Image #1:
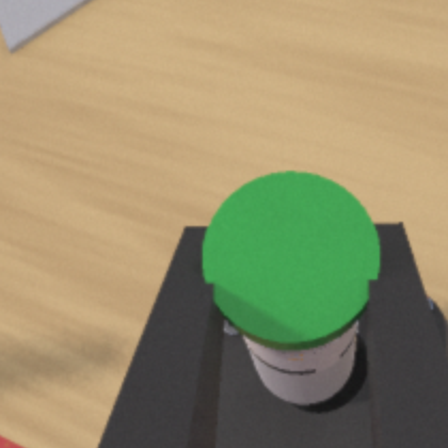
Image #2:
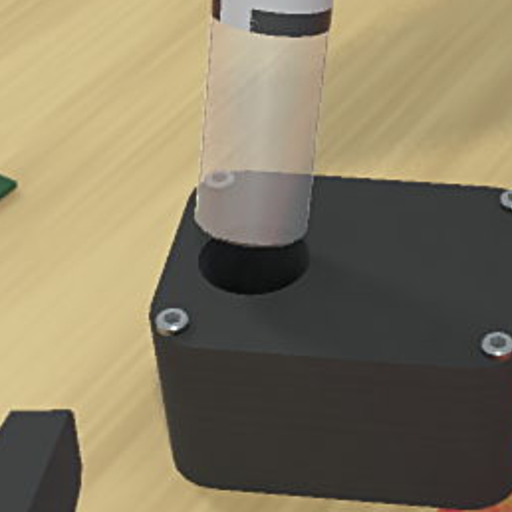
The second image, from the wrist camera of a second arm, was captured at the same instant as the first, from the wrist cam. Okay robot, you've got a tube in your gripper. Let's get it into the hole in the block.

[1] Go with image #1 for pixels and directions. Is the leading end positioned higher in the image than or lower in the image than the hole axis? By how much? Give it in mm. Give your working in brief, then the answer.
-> Leading end at (304, 356), hole at (321, 365)
Gap along the axis ≈ 8.5 mm
Pushed straight in, it lands at (316, 366)
Its miss has a component of 0.9 px down in the image
Scale that way ≈ 4.37 px/mm
Offset = 0.9 / 4.37 = 0.2 mm
=> lower, 0.2 mm
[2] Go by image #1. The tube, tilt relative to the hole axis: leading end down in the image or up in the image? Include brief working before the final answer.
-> Leading end at (304, 356)
50 mm back along its center line: (297, 302)
If it were straight, that would be at (212, 273)
The difference has a component of 32.8 px down in the image
At about 5.54 px/mm, that's 32.8 / 5.54 = 5.9 mm
Its tail end leans asin(5.9 / 50) = 7° that way, so its leading end points up in the image
=> up
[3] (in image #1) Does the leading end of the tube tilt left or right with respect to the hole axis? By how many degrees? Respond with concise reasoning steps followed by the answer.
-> Leading end at (304, 356)
50 mm back along its center line: (297, 302)
If it were straight, that would be at (212, 273)
The difference has a component of 80.9 px right
At about 5.56 px/mm, that's 80.9 / 5.56 = 14.6 mm
Its tail end leans asin(14.6 / 50) = 17° that way, so its leading end points left
=> left, 17°
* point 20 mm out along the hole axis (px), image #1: (291, 338)
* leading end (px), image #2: (250, 227)
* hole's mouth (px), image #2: (254, 258)
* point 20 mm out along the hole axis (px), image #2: (245, 173)
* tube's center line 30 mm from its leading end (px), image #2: (266, 71)
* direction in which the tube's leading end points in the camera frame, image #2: [-0.14, 0.86, 0.49]
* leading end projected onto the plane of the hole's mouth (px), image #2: (254, 262)
